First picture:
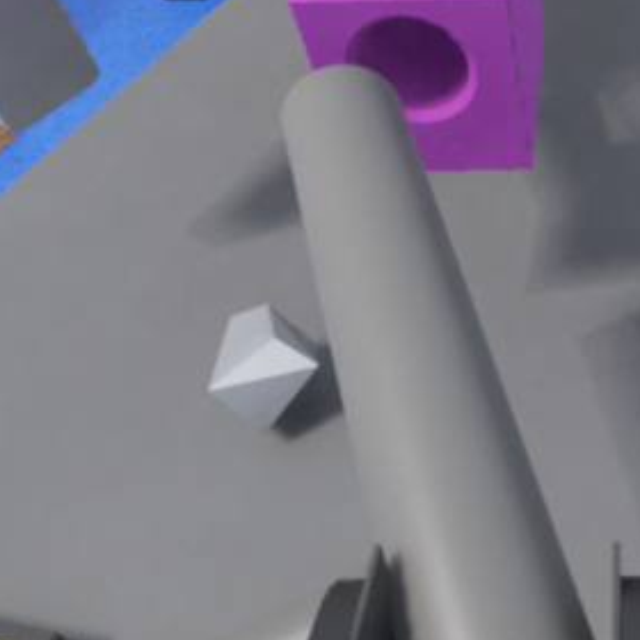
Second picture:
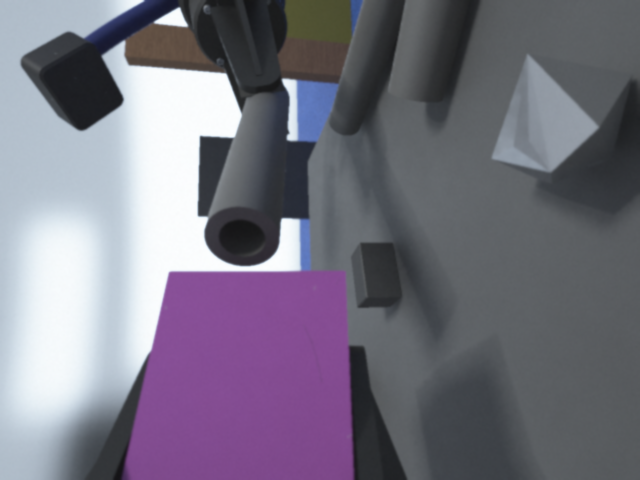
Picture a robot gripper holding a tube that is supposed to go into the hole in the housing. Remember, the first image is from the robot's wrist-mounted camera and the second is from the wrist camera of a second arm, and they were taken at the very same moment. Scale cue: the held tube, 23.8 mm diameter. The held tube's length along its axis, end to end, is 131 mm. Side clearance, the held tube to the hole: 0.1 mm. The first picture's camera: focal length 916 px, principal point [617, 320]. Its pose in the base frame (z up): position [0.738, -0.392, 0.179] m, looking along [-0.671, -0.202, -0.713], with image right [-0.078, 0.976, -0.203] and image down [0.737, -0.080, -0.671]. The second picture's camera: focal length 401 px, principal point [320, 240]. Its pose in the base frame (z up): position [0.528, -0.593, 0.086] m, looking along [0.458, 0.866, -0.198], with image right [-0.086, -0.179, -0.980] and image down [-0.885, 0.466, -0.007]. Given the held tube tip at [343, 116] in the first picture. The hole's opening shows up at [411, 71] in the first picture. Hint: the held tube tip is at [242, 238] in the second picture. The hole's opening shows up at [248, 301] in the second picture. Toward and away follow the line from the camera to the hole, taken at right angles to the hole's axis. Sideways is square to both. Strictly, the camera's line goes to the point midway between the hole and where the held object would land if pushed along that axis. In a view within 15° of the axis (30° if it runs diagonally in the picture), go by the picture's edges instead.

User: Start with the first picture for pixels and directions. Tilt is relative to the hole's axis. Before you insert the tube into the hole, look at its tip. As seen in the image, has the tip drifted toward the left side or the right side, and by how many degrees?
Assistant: The left side, 17.8 degrees

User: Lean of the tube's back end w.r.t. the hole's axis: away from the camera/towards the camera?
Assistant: towards

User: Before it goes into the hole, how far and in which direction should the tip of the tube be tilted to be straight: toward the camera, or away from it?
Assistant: 10.5° toward the camera
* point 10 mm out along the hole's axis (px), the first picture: [405, 102]
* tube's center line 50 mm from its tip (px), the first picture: [392, 287]
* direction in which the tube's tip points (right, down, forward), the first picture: [-0.35, -0.71, 0.61]
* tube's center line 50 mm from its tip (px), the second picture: [256, 164]
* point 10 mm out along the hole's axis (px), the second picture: [251, 272]
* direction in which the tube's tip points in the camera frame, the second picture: [0.04, 0.61, -0.79]
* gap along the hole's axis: 16 mm
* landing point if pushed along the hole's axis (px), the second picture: [236, 285]
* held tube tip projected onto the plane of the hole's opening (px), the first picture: [356, 67]

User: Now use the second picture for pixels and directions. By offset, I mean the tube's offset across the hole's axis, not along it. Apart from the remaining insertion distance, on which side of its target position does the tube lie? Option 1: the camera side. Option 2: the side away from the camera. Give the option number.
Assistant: 1
